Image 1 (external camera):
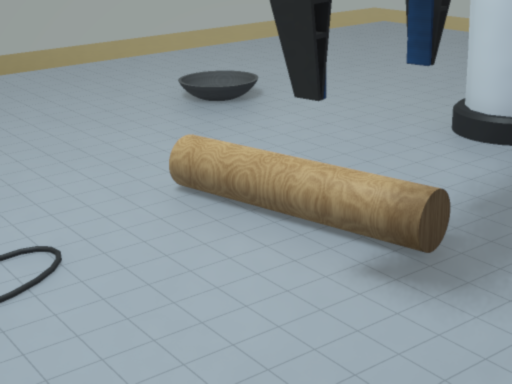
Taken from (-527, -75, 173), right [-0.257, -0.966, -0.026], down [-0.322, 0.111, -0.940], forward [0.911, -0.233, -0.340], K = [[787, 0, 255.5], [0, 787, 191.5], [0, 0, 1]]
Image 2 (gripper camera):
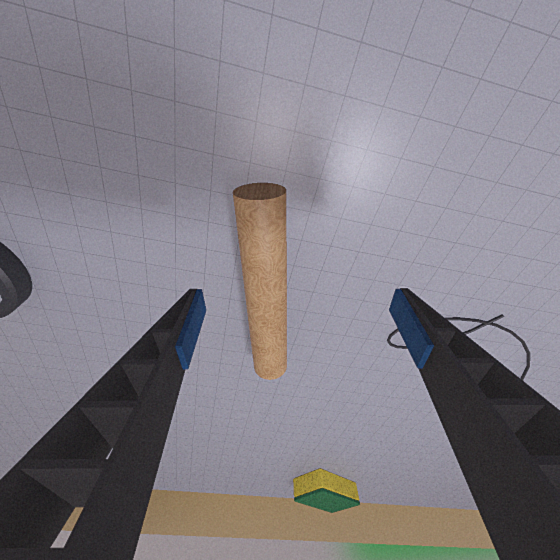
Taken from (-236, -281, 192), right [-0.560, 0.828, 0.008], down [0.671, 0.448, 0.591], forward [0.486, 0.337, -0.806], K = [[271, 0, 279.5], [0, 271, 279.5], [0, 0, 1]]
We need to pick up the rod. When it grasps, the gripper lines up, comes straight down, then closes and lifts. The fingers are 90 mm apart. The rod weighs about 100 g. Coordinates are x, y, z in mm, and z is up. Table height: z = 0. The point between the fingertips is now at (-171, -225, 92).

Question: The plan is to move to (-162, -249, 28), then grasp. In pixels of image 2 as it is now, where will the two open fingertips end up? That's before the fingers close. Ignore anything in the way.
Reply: (186, 229) and (322, 229)

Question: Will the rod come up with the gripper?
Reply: No.

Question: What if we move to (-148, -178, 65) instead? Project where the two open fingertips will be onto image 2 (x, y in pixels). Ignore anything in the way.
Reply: (264, 325) and (400, 325)

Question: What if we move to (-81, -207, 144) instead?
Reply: (139, 493) and (316, 492)
